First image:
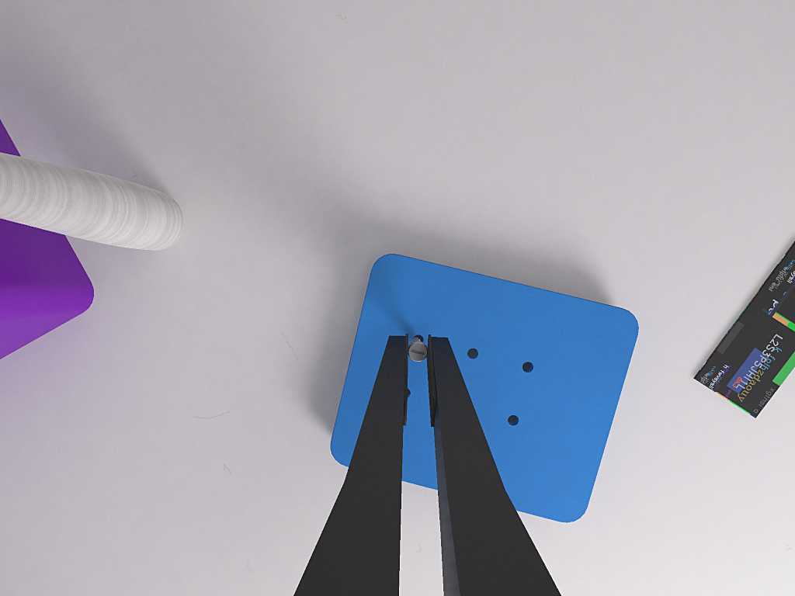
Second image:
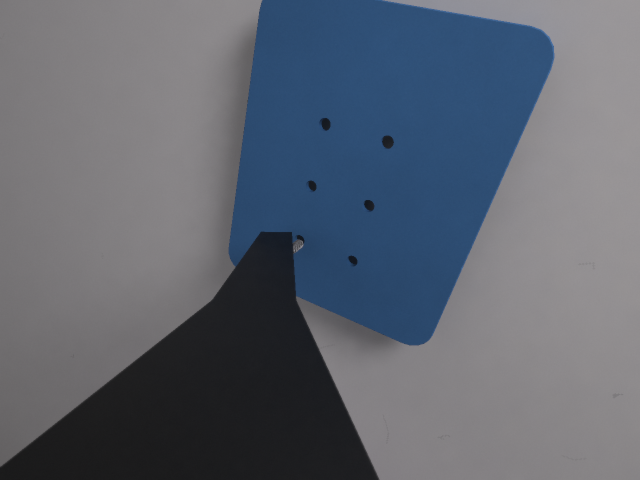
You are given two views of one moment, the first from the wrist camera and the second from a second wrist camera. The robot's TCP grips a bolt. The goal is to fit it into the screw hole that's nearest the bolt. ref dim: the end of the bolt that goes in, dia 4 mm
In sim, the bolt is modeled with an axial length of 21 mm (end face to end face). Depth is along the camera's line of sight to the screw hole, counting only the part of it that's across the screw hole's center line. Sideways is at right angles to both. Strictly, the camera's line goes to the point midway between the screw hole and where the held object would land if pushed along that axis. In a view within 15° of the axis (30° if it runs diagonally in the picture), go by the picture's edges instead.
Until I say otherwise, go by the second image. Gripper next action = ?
Move the bolt 1 mm up in the image. Then slide it straight in.
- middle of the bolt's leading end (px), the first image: [416, 342]
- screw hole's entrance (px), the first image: [418, 340]
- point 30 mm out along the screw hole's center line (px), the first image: [421, 355]
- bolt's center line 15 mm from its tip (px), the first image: [417, 348]
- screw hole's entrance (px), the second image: [299, 240]
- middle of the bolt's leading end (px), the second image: [299, 243]
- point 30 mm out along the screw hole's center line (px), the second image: [263, 266]
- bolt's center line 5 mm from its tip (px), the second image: [294, 247]
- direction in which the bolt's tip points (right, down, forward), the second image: [0.39, -0.30, 0.87]
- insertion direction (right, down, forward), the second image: [0.39, -0.31, 0.87]
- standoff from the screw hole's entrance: 1 mm
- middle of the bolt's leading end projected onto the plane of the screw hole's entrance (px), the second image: [300, 242]
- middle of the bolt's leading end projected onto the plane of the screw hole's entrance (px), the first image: [415, 341]
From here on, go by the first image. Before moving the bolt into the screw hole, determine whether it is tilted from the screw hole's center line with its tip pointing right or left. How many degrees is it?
0°
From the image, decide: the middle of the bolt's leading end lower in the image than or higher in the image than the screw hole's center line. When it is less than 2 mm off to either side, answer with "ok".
ok
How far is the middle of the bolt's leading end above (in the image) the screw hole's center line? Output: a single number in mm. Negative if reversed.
-1
